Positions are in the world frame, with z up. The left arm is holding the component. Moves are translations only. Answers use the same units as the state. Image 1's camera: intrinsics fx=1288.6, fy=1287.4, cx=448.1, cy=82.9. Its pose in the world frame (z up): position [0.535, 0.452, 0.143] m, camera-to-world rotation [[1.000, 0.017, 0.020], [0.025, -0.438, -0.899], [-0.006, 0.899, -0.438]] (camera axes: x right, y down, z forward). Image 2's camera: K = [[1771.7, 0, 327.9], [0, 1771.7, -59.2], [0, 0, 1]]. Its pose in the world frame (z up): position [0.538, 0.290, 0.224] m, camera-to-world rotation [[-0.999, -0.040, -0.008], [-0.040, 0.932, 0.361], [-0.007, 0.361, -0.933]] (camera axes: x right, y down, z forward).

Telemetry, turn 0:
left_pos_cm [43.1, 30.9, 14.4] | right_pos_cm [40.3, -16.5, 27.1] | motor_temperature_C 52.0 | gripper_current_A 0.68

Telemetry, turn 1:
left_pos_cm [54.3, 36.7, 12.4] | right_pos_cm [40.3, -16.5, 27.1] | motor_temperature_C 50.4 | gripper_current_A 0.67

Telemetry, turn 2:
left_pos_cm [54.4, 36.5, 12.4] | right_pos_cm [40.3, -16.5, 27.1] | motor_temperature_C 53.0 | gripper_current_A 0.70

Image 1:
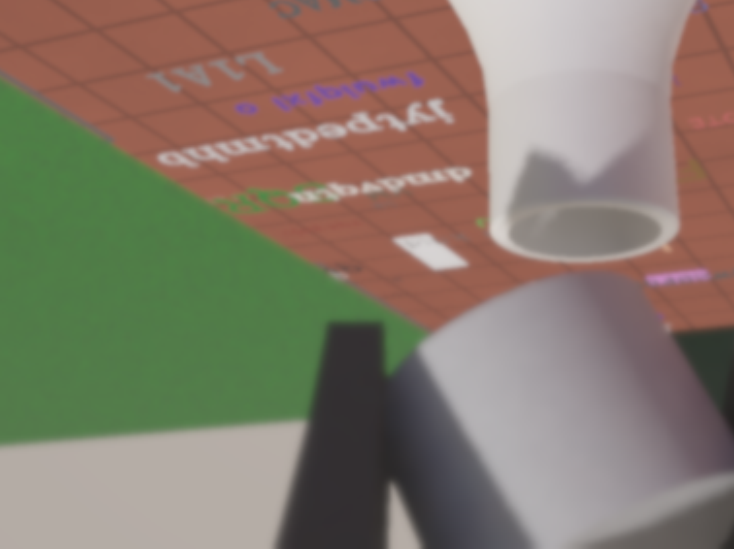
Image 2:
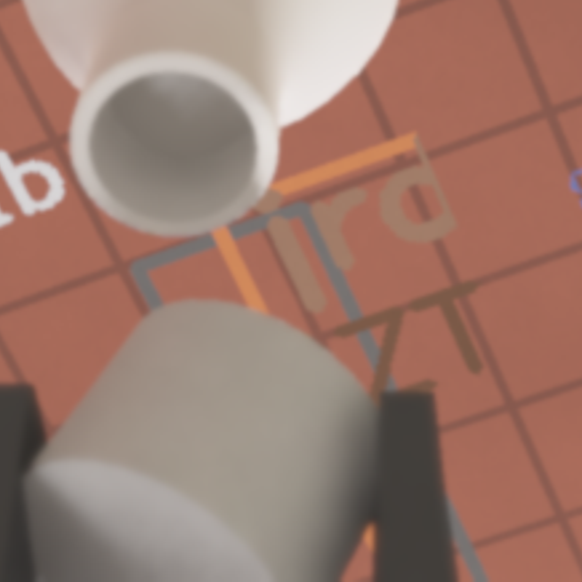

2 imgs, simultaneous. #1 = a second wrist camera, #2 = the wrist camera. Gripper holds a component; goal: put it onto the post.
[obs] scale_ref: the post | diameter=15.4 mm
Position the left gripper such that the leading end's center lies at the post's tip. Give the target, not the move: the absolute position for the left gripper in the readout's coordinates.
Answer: [55.1, 35.2, 11.0]
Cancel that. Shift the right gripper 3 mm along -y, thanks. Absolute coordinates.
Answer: [40.3, -16.8, 27.1]
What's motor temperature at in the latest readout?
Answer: 53.0 C
